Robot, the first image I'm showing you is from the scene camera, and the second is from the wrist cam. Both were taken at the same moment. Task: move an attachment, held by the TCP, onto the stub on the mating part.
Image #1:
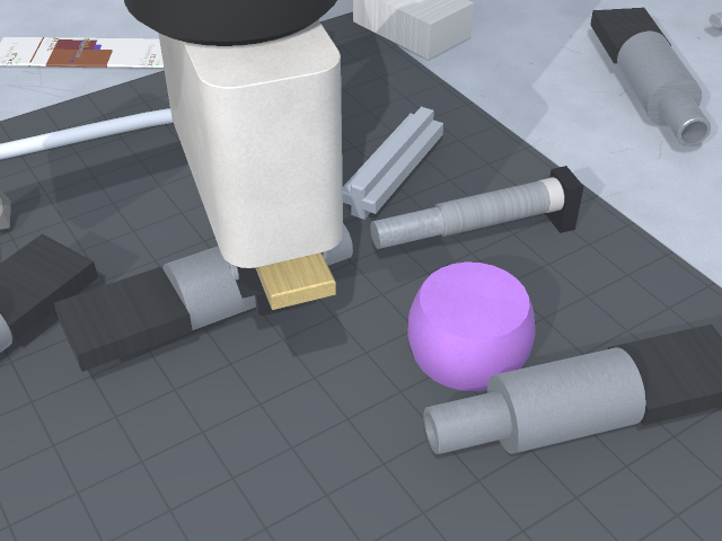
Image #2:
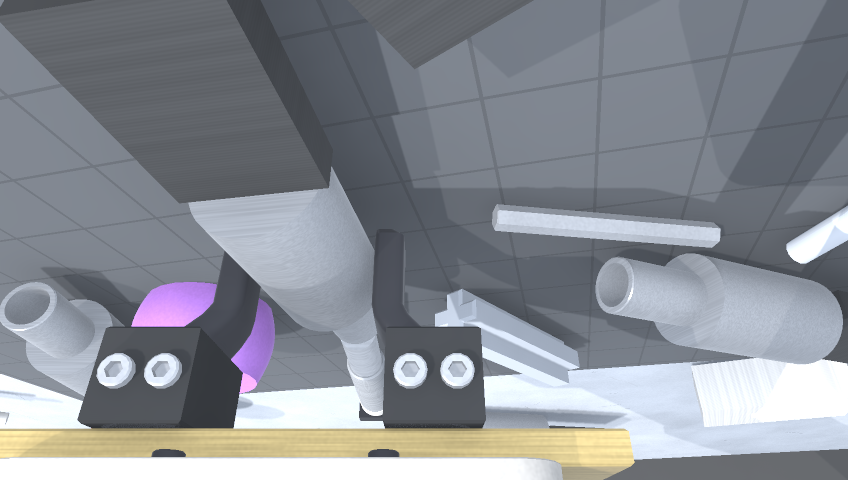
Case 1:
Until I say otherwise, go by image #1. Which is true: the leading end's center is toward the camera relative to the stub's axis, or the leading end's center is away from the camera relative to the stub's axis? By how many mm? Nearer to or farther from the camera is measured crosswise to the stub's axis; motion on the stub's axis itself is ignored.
away, 0.7 mm
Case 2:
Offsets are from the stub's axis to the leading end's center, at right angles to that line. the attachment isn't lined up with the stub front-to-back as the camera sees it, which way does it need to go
forward, toward the camera
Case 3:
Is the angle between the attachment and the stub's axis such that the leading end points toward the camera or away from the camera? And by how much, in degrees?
away, 7°
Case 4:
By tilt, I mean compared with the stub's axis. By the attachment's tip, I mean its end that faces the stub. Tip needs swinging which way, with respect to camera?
Toward the camera.
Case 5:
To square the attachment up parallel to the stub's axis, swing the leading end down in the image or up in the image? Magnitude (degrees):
down, 6°
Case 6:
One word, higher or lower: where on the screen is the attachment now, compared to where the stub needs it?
higher
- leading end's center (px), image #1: [344, 238]
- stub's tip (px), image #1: [375, 235]
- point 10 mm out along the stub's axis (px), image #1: [349, 241]
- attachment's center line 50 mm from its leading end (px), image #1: [217, 283]
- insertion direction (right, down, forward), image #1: [0.94, -0.23, 0.24]
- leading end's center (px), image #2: [358, 318]
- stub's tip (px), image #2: [357, 332]
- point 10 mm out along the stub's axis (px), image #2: [353, 319]
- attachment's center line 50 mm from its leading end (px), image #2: [288, 222]
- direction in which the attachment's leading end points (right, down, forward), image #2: [0.17, 0.50, 0.85]
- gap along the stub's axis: 11.6 mm
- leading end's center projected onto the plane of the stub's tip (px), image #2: [362, 334]
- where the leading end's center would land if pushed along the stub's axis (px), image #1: [373, 231]
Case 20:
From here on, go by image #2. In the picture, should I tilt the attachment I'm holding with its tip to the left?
Yes
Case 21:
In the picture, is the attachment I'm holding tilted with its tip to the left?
No
